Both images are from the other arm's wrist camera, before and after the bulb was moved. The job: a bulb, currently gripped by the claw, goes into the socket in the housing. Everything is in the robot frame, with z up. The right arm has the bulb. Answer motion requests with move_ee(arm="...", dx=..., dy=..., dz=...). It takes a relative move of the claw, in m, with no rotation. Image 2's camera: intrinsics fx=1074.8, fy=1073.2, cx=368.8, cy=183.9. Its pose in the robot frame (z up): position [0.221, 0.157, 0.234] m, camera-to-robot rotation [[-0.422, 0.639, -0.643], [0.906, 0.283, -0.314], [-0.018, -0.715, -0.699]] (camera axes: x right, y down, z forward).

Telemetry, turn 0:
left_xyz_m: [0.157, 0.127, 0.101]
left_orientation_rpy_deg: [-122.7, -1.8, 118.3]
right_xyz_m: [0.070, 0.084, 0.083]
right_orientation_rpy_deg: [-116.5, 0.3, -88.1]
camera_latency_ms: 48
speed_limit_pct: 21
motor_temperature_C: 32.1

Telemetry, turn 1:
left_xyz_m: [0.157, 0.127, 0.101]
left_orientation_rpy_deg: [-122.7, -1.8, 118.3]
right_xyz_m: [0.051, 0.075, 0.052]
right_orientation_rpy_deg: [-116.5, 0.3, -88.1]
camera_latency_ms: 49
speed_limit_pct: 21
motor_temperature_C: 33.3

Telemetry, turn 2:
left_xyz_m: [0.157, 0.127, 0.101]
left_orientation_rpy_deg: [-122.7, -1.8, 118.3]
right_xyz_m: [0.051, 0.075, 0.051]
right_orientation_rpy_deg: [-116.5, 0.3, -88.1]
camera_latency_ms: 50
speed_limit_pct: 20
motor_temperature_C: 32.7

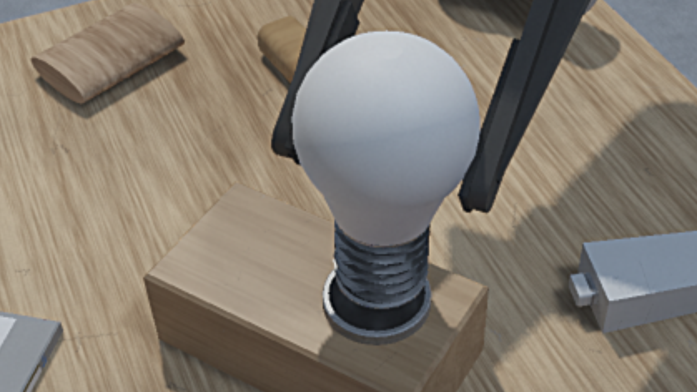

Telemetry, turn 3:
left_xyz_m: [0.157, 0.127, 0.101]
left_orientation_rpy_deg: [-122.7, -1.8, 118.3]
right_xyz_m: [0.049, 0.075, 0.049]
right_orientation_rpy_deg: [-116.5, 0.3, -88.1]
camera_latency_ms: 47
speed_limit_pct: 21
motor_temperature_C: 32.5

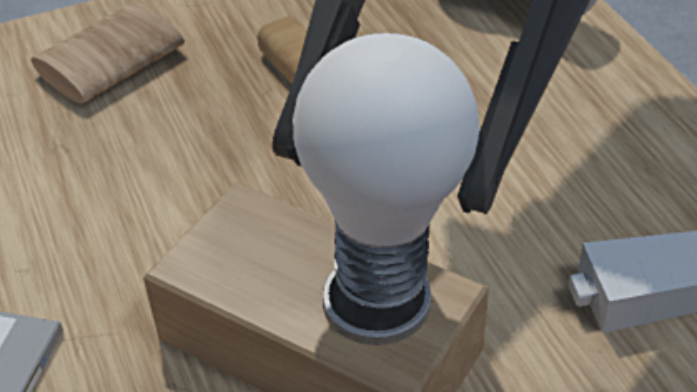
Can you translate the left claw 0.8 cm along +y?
move_ee(arm="left", dx=0.000, dy=0.008, dz=0.000)
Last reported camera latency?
47 ms
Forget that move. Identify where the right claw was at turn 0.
[0.070, 0.084, 0.083]
